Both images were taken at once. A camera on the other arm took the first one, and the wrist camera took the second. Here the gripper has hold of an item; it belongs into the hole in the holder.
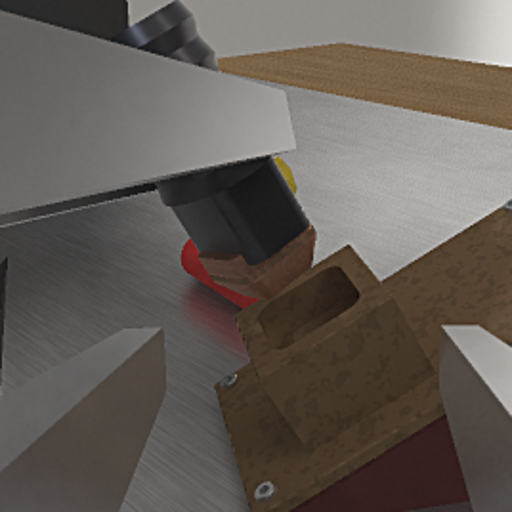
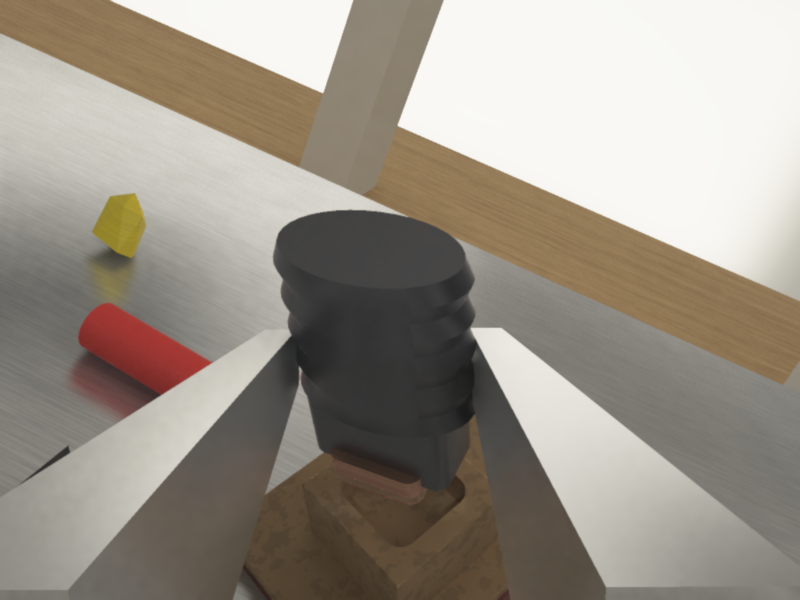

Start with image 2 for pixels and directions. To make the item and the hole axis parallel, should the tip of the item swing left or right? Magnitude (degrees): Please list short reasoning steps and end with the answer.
Tip at (397, 473)
50 mm back along its center line: (378, 325)
If it were straight, that would be at (393, 341)
The difference has a component of 15.7 px left
At about 4.75 px/mm, that's 15.7 / 4.75 = 3.3 mm
Its tail end leans asin(3.3 / 50) = 4° that way, so its tip points right
=> 4 deg left
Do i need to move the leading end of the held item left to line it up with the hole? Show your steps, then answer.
Tip at (397, 473), hole at (402, 488)
Gap along the axis ≈ 11.4 mm
Pushed straight in, it lands at (397, 496)
Its miss has a component of 5.3 px left
Scale that way ≈ 3.74 px/mm
Offset = 5.3 / 3.74 = 1.4 mm
=> no
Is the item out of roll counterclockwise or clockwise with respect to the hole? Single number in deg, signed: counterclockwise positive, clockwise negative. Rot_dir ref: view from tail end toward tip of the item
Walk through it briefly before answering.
Across its tip, its midline runs from (370, 463) to (425, 482)
Matched to the hole, that would run from (377, 456) to (418, 491)
So it's rolled about 22° counterclockwise
=> 22
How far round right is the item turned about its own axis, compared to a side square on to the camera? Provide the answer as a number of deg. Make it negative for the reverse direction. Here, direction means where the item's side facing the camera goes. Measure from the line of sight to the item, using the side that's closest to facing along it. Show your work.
Across its tip, its midline runs from (370, 463) to (425, 482)
Square to the camera, that would run from (366, 477) to (427, 469)
So it's rolled about 32° left
=> -32
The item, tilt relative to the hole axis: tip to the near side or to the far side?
near side
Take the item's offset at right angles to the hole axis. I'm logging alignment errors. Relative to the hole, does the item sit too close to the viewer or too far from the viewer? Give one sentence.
It sits too close to the viewer.
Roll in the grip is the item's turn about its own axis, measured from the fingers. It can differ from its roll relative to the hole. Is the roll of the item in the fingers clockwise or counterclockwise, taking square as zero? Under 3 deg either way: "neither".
clockwise
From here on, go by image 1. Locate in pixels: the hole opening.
(306, 306)
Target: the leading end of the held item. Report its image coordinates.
(277, 279)
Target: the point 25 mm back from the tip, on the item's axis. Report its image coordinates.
(227, 197)
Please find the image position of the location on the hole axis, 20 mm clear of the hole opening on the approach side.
(269, 247)
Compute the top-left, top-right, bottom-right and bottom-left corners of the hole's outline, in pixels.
(254, 312), (336, 261), (364, 299), (274, 355)
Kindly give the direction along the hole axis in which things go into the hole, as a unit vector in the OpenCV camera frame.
[0.46, 0.76, 0.46]
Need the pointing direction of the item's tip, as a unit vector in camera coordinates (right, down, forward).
[0.48, 0.81, 0.35]
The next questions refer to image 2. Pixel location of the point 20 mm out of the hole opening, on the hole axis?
(402, 445)
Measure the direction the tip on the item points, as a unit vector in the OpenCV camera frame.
[0.08, 0.78, 0.63]
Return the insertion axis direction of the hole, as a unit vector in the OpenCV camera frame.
[0.01, 0.71, 0.70]
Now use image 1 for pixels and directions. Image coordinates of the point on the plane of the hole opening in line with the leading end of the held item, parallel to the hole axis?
(299, 313)
